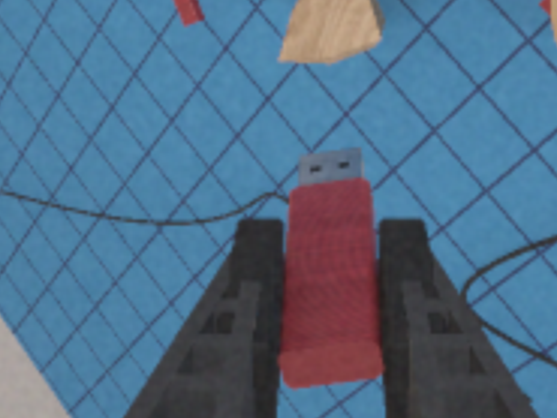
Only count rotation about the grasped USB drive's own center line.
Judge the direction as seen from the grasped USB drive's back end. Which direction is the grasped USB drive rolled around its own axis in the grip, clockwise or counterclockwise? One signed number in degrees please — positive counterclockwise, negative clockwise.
10

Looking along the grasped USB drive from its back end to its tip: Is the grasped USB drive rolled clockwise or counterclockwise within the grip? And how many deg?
Counterclockwise, 10 degrees

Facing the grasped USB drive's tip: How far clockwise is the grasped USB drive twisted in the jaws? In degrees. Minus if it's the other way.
10

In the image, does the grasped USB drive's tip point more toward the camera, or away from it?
Away

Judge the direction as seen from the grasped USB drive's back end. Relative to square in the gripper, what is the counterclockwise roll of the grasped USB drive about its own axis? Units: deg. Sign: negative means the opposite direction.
10
